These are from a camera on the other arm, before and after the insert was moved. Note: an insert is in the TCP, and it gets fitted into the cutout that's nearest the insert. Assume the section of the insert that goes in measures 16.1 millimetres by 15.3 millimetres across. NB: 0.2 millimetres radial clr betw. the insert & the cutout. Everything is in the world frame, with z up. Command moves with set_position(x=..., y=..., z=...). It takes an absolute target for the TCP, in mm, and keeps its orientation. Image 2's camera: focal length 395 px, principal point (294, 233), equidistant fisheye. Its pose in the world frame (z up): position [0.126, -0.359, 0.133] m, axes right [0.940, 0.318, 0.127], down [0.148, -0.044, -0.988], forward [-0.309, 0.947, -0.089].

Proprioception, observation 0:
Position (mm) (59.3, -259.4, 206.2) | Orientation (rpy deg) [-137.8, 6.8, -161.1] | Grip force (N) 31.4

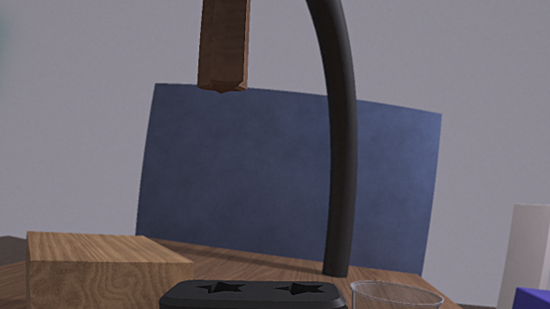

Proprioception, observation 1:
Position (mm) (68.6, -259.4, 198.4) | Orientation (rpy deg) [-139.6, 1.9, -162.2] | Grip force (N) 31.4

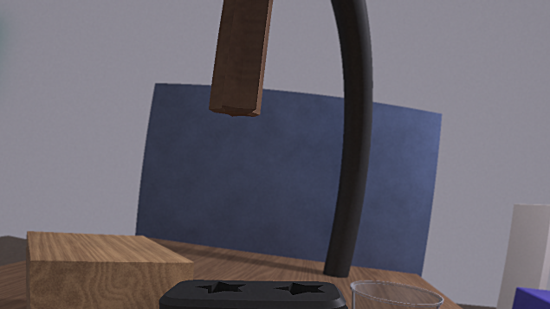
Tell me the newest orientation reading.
[-139.6, 1.9, -162.2]
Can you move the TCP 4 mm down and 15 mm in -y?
set_position(x=68.6, y=-274.4, z=194.4)
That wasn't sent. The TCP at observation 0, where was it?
(59.3, -259.4, 206.2)
